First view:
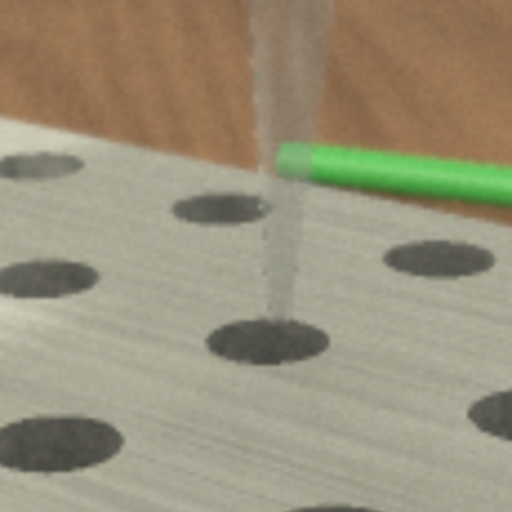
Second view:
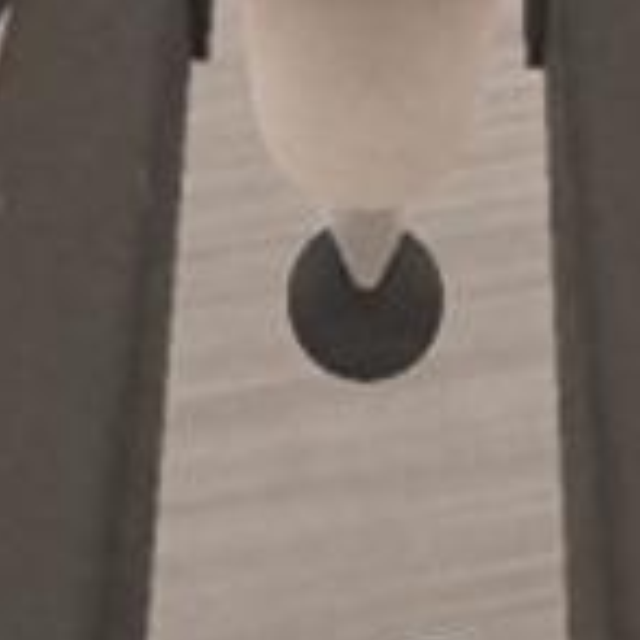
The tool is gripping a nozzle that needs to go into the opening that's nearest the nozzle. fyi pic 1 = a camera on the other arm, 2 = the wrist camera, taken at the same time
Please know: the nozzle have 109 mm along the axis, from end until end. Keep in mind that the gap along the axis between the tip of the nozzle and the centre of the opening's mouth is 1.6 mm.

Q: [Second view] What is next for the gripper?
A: Tilt the nozzle's top 3° toward the bottom of the picture, pivoting on its lower end. Shift the nozzle 1.5 mm toward the bottom of the picture. Then slide it straight in.
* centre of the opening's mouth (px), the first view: (267, 341)
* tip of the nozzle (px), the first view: (279, 322)
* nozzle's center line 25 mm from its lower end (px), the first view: (288, 60)
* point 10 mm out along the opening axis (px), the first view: (267, 241)
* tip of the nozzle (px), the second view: (366, 274)
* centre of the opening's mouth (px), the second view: (365, 298)
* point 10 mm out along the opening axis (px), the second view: (365, 275)
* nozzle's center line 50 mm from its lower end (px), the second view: (368, 80)
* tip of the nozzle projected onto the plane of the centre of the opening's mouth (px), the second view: (366, 277)
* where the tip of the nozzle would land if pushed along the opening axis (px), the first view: (279, 337)
